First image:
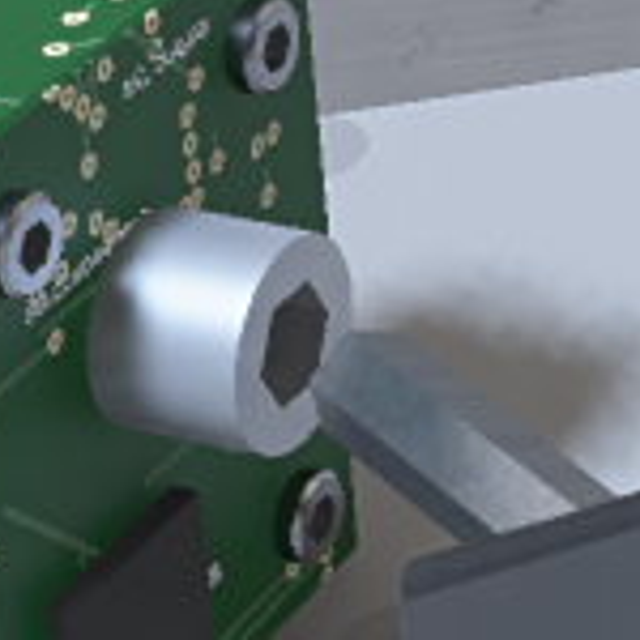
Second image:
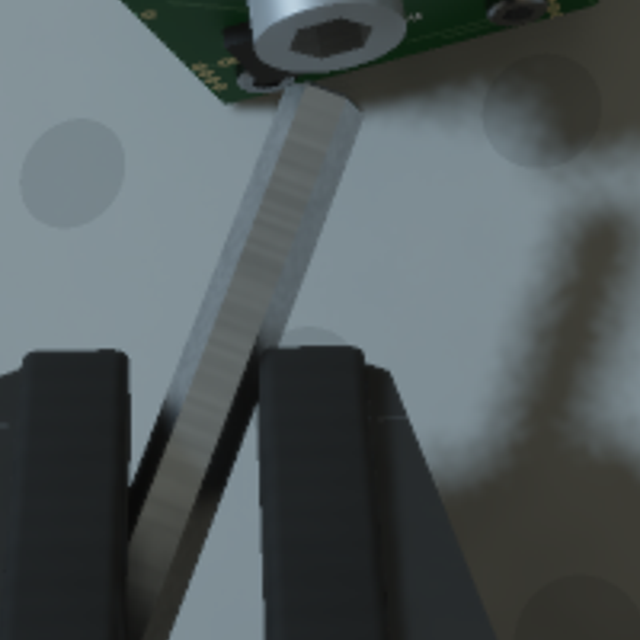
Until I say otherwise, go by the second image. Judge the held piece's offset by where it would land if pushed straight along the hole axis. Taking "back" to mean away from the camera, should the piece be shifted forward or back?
forward
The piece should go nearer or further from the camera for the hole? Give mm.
Nearer, 1 mm.
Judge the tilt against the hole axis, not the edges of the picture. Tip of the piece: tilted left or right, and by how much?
Right by 29°
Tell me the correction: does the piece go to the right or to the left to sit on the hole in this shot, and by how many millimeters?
To the right, 1 millimeter
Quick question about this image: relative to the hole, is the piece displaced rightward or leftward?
It's displaced leftward.
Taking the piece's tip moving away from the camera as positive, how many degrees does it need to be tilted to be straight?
8°
